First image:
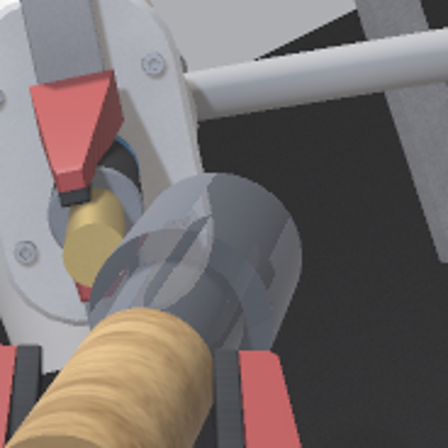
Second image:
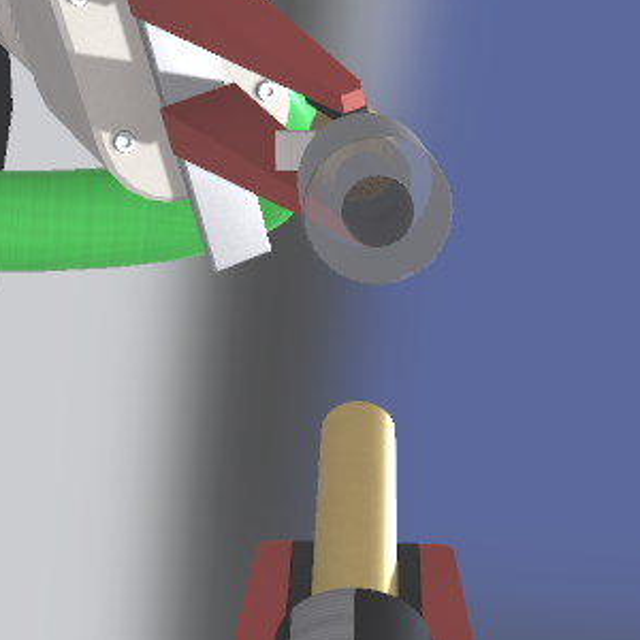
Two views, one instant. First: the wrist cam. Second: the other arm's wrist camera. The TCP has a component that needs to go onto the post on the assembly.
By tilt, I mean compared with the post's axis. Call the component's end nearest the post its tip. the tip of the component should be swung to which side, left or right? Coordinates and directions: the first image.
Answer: left
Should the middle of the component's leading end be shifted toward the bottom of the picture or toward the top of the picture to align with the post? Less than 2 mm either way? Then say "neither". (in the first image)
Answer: Down
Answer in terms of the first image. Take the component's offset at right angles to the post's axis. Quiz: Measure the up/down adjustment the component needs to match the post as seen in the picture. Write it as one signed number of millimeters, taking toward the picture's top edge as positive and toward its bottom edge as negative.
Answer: -5.2 mm
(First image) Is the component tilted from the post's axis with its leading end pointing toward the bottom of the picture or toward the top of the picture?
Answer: Up
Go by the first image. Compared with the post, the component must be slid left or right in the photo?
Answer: Left
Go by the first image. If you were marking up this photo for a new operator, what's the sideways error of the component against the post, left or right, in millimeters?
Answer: Right, 15.3 mm
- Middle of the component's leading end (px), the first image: (219, 252)
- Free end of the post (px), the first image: (94, 255)
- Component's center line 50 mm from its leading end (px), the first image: (126, 410)
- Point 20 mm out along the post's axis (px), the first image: (93, 282)
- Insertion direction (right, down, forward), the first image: [-0.03, -0.09, 1.00]
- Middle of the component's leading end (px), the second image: (377, 211)
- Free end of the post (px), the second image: (358, 432)
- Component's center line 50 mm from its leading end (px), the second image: (354, 155)
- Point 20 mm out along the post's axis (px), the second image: (360, 346)
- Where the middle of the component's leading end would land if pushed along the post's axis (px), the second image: (377, 318)
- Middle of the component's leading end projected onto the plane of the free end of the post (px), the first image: (205, 217)
